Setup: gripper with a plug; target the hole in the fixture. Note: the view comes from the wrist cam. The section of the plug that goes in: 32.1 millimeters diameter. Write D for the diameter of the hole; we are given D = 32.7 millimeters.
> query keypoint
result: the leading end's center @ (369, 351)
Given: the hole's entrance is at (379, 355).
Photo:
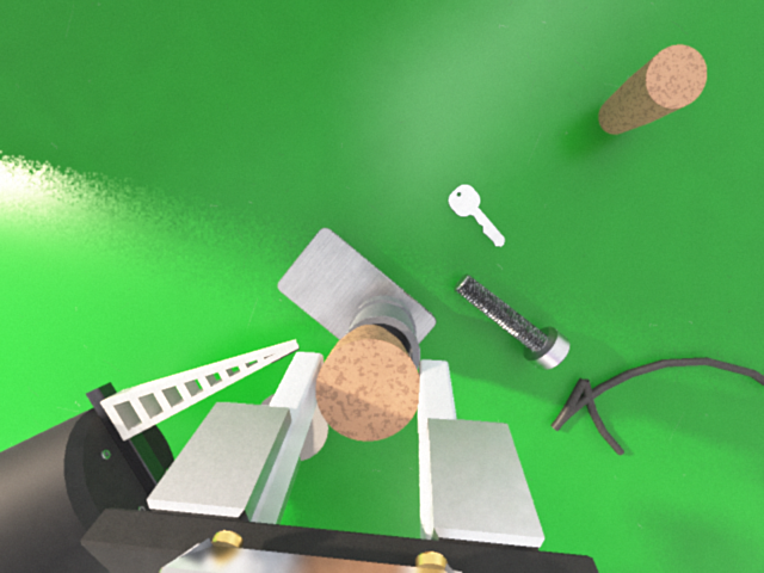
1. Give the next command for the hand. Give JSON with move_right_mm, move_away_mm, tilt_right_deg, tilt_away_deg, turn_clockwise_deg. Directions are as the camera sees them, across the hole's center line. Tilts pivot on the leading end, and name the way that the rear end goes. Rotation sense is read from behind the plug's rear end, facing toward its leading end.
{"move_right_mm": 5.1, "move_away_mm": 3.6, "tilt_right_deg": -3, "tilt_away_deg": 2, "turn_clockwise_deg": 0}
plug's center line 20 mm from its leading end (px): (369, 365)
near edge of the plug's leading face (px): (374, 324)
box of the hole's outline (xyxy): [347, 323, 412, 386]
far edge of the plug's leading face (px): (365, 377)
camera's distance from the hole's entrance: 15.0 cm
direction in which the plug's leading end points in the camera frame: [-0.04, -0.08, 1.00]
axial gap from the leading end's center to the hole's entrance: 6.9 mm
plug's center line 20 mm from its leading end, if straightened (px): (366, 366)
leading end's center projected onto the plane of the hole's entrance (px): (370, 346)
